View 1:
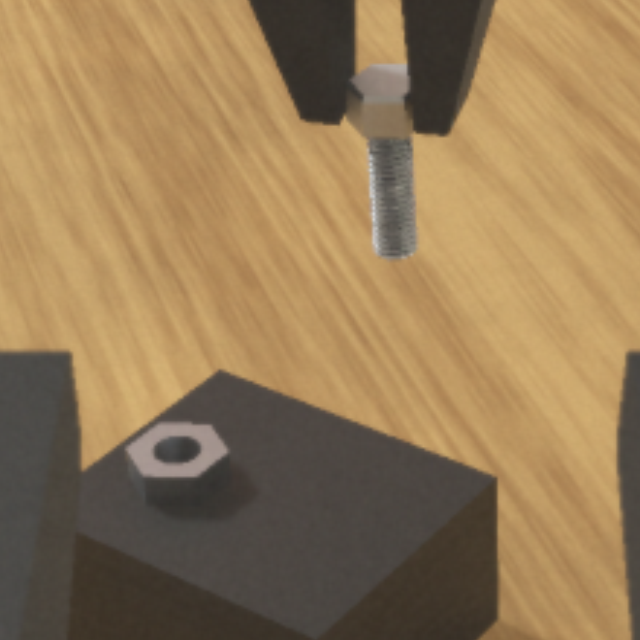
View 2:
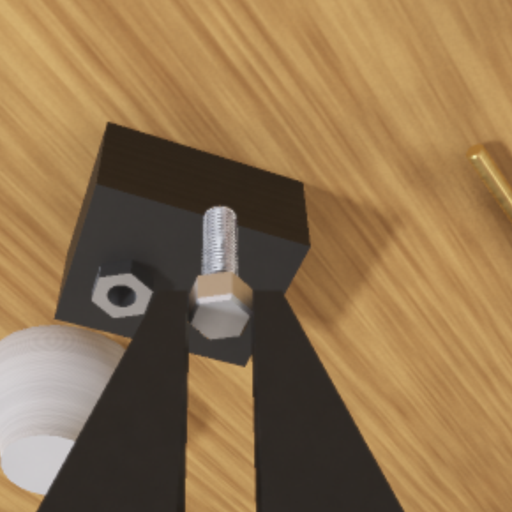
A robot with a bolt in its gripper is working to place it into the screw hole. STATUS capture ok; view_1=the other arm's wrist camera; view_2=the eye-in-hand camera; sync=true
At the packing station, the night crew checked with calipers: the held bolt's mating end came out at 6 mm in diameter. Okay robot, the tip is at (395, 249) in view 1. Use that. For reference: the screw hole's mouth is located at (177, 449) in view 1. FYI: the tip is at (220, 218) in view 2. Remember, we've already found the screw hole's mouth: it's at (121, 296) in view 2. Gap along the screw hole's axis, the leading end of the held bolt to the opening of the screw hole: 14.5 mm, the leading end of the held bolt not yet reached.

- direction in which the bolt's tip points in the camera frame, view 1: [0.06, 0.78, 0.62]
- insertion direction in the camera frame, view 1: [0.05, 0.81, 0.59]
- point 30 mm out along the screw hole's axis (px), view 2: (109, 401)
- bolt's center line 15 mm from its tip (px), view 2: (220, 275)
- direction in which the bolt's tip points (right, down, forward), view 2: [0.00, -0.72, 0.69]
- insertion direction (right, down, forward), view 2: [0.00, -0.69, 0.72]
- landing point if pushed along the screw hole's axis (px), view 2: (220, 172)
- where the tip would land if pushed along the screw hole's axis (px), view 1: (399, 341)
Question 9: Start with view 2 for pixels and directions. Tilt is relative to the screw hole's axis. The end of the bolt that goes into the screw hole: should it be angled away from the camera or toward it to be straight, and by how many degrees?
Away from the camera, 2.3°
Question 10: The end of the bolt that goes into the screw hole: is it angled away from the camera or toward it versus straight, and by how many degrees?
Toward the camera, 2.3°
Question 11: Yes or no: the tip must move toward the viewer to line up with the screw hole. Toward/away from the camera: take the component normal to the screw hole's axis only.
no
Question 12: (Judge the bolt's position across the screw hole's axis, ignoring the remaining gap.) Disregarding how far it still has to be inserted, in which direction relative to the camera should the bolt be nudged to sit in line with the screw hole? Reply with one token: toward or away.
away
